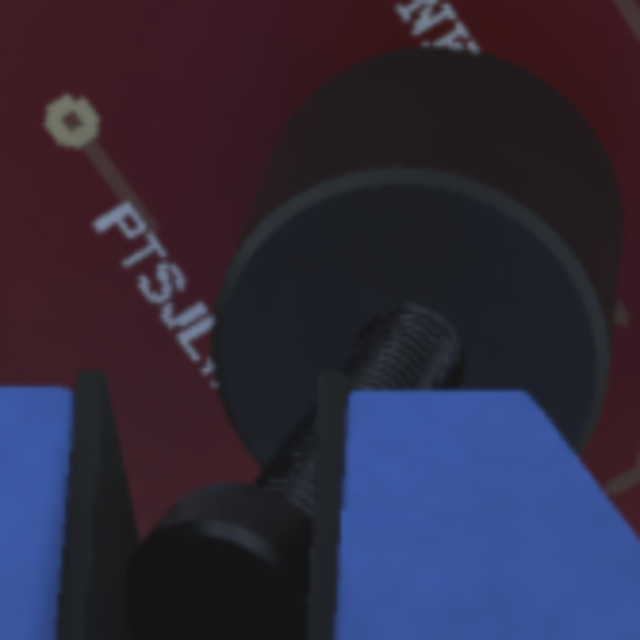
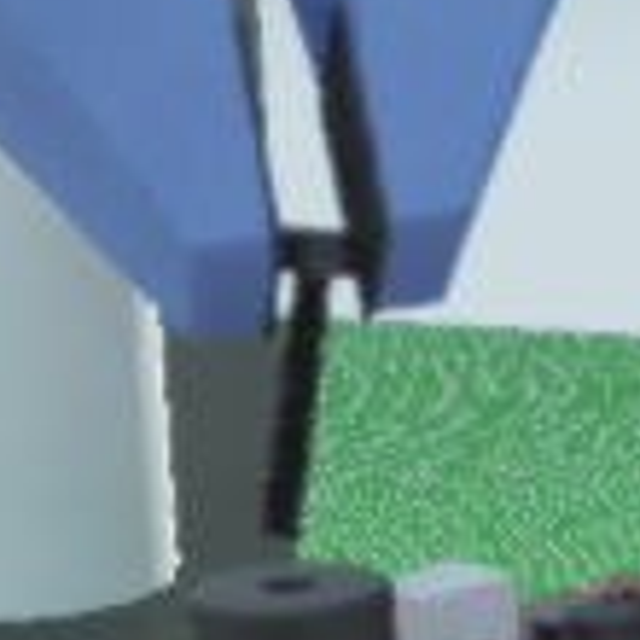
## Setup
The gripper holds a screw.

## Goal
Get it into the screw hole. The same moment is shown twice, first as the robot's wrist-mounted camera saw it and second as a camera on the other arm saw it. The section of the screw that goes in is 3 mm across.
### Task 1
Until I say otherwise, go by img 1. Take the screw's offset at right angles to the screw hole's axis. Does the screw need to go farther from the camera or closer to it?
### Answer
Farther from the camera, by 2 mm.
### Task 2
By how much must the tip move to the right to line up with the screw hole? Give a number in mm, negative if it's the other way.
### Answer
0
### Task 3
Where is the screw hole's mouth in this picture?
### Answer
(408, 363)
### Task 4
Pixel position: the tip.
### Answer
(417, 344)
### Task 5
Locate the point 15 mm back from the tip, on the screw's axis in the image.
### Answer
(266, 548)
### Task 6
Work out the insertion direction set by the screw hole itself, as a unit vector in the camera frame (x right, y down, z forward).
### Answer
[0.06, -0.52, 0.85]
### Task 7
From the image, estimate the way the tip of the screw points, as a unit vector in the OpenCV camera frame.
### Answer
[0.26, -0.50, 0.83]
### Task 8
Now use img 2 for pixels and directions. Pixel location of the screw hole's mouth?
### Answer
(289, 584)
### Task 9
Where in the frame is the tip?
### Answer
(279, 534)
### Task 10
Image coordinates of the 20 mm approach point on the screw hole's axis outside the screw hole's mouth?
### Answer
(268, 275)
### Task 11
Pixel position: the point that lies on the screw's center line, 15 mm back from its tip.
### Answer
(310, 299)
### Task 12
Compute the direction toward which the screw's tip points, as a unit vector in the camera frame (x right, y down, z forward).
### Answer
[-0.13, 0.95, 0.29]
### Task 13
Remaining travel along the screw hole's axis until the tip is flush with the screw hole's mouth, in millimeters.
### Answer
4 mm
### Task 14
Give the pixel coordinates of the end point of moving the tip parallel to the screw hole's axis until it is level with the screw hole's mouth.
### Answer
(283, 594)
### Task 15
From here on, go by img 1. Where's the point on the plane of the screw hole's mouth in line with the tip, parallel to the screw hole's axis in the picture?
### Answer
(428, 297)
